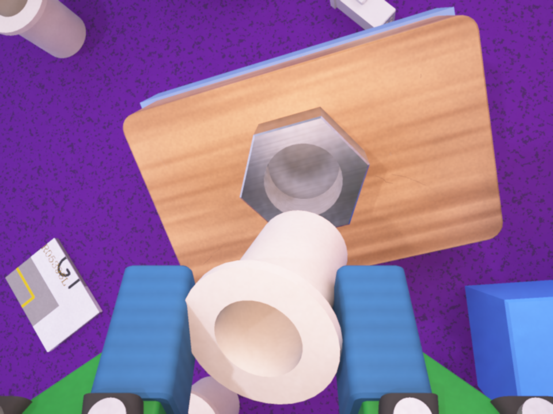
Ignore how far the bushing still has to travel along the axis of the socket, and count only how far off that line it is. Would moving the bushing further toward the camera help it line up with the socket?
Yes
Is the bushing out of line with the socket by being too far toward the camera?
No
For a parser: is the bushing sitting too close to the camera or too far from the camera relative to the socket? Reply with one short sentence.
It is too far from the camera.
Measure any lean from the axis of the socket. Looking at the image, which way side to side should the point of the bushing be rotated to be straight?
Left
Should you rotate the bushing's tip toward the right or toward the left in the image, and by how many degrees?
Toward the left, 13°
